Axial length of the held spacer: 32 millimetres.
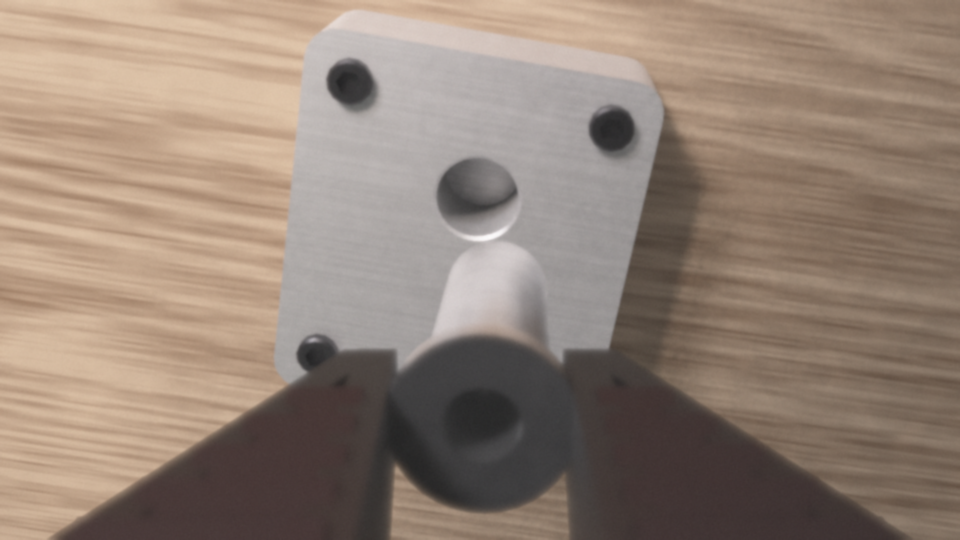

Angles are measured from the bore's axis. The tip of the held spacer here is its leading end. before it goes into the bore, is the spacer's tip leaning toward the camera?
no
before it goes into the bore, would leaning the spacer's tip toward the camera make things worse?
no
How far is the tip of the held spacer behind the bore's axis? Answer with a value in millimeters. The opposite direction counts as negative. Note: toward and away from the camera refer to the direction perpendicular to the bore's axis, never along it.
+0.6
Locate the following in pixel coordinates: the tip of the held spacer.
(496, 289)
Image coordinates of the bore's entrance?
(477, 198)
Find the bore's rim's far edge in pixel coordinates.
(471, 237)
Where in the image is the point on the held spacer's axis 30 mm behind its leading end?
(483, 413)
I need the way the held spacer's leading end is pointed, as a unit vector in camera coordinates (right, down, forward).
[0.05, -0.26, 0.96]
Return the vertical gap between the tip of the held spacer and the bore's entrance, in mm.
24.1 mm
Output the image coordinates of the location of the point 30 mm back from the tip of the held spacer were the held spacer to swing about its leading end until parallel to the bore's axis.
(476, 460)
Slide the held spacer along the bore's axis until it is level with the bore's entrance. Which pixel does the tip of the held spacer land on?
(506, 208)
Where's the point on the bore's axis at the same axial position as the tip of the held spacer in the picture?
(460, 277)
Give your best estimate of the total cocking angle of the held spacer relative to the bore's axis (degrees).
6.9°
